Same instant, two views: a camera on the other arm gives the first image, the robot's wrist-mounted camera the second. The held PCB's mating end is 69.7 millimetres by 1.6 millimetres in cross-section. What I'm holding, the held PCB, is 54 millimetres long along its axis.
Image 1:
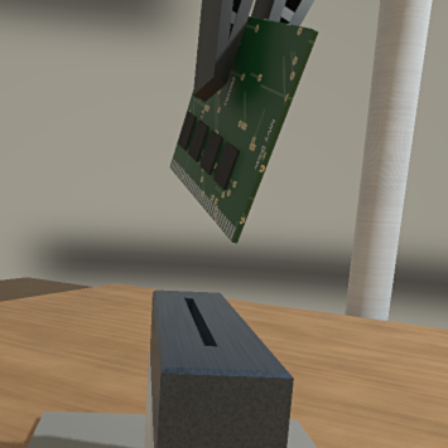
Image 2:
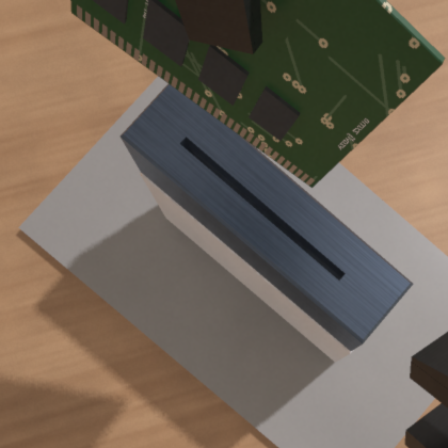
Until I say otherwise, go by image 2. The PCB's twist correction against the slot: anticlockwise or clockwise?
The twist correction is clockwise.

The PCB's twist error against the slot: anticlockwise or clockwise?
The twist error is anticlockwise.

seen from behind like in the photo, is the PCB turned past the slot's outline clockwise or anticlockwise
anticlockwise

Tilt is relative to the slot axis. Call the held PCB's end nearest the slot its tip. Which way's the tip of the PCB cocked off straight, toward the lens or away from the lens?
Away

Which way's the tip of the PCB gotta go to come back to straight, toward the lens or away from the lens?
Toward

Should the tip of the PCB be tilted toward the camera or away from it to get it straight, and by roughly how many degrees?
Toward the camera, 3°

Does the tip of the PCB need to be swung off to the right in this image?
Yes.

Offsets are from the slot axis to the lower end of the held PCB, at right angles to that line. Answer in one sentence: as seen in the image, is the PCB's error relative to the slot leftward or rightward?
Its error is leftward.

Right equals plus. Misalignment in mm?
-12.4 mm

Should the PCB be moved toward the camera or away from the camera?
toward the camera

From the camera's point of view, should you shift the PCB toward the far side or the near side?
The near side
